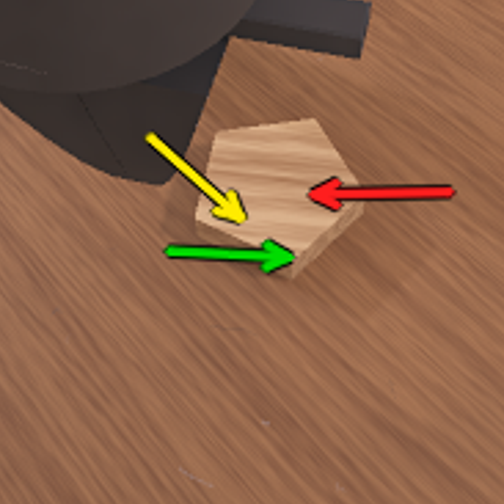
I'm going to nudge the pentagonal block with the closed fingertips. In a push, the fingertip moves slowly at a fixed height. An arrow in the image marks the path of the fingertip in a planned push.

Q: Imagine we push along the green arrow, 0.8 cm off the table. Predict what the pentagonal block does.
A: It slides, and turns counterclockwise by about 15° (seen from above).

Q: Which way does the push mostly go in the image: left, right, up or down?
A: right

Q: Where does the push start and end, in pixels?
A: From (169, 251) to (288, 257)
